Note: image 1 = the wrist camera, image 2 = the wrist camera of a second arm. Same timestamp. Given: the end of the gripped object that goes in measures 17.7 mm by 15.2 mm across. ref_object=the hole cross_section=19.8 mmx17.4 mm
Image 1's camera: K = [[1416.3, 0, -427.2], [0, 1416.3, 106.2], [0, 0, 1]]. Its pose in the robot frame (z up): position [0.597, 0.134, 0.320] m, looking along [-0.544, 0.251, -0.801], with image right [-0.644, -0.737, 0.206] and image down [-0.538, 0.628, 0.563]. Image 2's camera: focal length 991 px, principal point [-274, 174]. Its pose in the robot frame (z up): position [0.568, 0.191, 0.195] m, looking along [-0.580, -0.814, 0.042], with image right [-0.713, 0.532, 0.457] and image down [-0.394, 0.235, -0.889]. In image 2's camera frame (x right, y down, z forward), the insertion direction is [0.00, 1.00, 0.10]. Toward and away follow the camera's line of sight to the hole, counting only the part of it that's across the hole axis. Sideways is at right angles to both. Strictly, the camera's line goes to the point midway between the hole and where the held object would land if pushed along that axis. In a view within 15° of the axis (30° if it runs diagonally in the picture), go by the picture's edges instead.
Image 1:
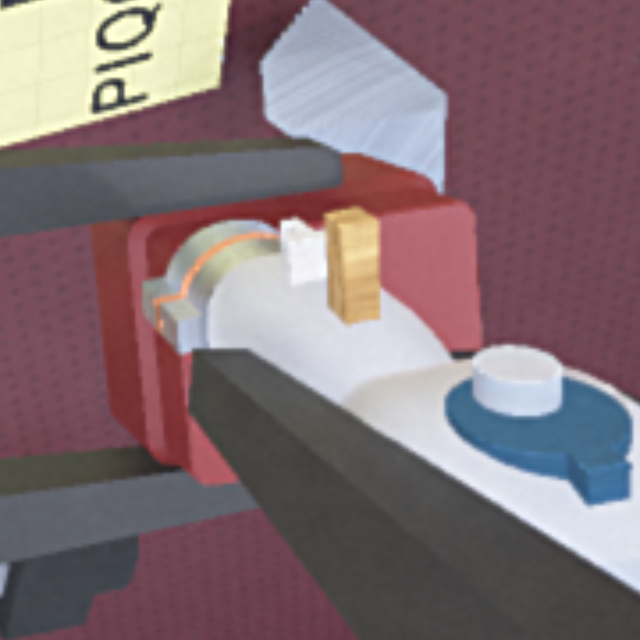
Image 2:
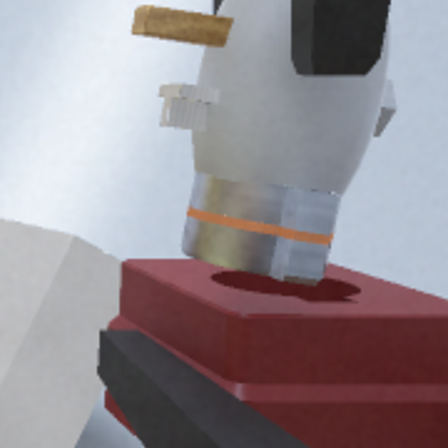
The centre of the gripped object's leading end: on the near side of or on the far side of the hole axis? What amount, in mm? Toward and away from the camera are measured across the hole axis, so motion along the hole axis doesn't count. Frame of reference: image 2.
18 mm to the near side
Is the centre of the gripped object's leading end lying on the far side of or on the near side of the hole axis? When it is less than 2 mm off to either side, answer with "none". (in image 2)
Near side
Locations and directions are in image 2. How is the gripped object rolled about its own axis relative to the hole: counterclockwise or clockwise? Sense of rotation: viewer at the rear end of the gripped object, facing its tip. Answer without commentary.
Counterclockwise
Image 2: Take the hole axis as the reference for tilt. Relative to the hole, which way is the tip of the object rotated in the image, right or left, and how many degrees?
Left, 8 degrees
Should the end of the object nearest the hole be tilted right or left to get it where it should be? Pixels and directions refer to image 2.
right
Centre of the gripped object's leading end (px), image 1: [228, 280]
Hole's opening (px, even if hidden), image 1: [333, 346]
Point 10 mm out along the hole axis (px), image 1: [381, 375]
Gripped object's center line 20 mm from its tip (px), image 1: [322, 364]
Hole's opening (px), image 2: [283, 283]
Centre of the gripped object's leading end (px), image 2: [249, 265]
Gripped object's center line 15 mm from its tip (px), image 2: [275, 140]
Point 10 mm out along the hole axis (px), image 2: [287, 207]
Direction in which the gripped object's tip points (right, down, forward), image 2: [-0.15, 0.98, 0.10]
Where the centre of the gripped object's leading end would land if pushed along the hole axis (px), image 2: [247, 306]
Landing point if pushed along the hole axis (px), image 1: [208, 268]
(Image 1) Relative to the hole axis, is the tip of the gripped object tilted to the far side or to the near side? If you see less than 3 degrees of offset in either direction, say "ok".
Near side
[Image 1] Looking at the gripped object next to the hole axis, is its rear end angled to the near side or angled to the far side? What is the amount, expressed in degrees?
5 degrees to the far side
